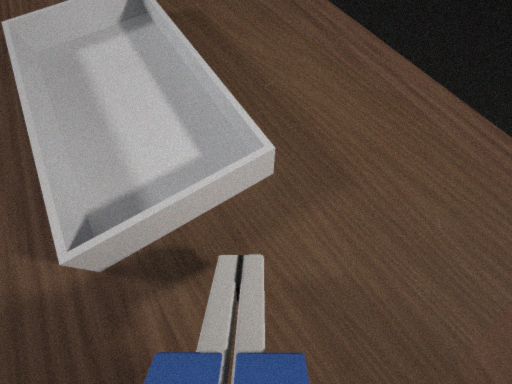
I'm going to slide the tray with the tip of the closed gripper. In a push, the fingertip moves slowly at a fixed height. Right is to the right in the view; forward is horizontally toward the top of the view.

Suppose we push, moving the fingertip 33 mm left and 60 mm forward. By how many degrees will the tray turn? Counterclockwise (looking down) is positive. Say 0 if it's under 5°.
0

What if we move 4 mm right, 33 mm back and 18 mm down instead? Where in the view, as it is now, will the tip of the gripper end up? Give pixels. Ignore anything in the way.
(250, 342)
